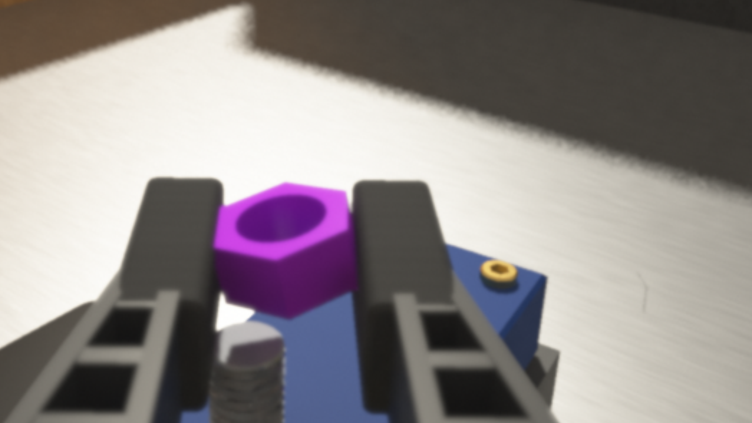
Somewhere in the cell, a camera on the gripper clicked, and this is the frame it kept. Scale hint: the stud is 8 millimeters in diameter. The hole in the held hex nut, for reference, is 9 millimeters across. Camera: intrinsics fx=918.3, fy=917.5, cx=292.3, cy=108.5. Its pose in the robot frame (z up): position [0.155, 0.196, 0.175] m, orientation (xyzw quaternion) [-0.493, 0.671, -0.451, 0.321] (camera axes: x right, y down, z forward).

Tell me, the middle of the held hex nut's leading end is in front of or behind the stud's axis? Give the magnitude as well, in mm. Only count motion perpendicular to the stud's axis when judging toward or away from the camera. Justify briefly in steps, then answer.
Leading end at (293, 276), stud at (246, 343)
Gap along the axis ≈ 6.7 mm
Pushed straight on, it lands at (292, 332)
Its miss has a component of 10.0 px away from the viewer
Scale that way ≈ 6.15 px/mm
Offset = 10.0 / 6.15 = 1.6 mm
=> 1.6 mm behind
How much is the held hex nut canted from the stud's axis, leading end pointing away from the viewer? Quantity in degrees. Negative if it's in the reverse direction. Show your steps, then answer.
If it were straight, the held hex nut would be seen about 57° from end-on
It's seen about 57° from end-on
Its tail end leans 57 - 57 = 0°
=> 0
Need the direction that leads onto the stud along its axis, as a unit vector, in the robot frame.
[0.00, 0.00, -1.00]
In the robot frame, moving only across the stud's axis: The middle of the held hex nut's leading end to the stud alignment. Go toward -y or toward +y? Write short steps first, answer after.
Move to the right ≈ -4.6 mm, along [-0.29, -0.96, 0.00]
Move away from the viewer ≈ -1.6 mm, along [0.96, -0.29, 0.00]
y: -4.6 × -0.96 + -1.6 × -0.29 = 4.9 mm
=> +y
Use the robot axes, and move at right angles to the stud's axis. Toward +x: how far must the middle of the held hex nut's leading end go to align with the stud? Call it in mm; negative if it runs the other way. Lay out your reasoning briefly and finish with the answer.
Move to the right ≈ -4.6 mm, along [-0.29, -0.96, 0.00]
Move away from the viewer ≈ -1.6 mm, along [0.96, -0.29, 0.00]
x: -4.6 × -0.29 + -1.6 × 0.96 = -0.2 mm
=> -0.2
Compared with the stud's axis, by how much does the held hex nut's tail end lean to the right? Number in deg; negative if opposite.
-11
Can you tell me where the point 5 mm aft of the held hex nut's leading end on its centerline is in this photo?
(284, 233)
